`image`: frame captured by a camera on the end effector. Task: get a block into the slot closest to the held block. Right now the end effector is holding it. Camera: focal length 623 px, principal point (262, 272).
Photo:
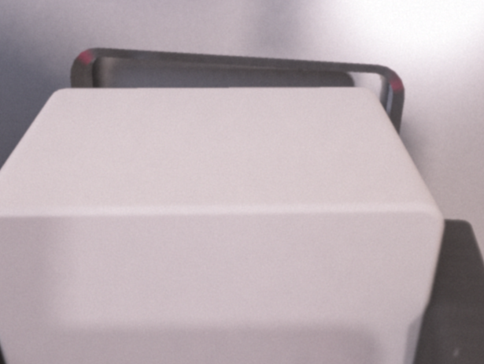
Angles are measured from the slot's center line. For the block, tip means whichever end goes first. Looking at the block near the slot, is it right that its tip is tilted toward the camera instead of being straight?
Yes
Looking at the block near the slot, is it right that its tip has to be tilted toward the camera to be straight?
No
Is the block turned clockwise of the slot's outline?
No.
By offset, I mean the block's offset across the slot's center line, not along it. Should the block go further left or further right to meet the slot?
right
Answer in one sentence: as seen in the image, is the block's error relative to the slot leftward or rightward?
Its error is leftward.
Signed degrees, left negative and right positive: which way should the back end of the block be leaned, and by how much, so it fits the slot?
-7°
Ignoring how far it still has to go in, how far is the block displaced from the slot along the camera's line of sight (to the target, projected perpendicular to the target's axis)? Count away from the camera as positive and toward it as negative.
+2 mm
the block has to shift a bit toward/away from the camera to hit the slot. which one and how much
toward, 2 mm
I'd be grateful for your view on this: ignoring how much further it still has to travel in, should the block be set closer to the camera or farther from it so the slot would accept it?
closer
